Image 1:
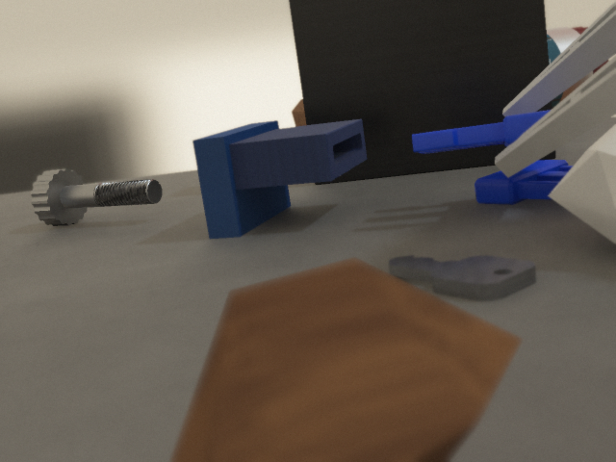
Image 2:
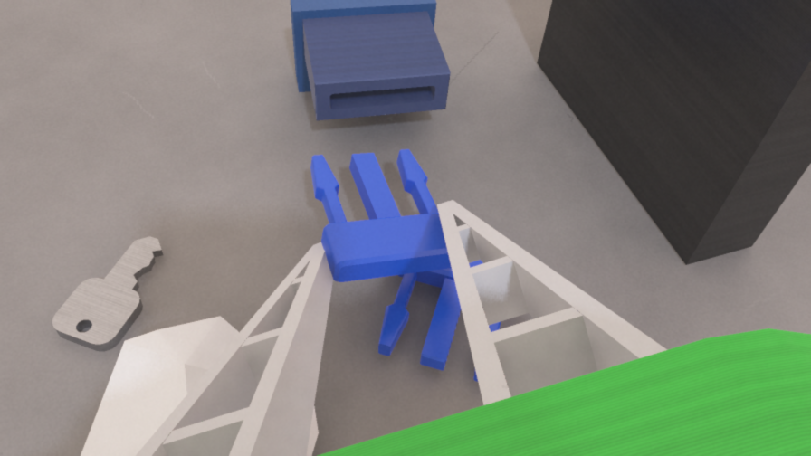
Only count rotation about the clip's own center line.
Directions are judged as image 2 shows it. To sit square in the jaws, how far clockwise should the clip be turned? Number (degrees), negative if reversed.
-27
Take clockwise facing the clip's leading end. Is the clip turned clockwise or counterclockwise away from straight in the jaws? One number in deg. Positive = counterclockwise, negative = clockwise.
27
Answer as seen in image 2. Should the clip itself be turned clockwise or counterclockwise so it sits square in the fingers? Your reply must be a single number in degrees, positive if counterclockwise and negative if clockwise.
27
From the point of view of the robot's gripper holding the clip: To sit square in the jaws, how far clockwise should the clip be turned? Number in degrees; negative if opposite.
-27
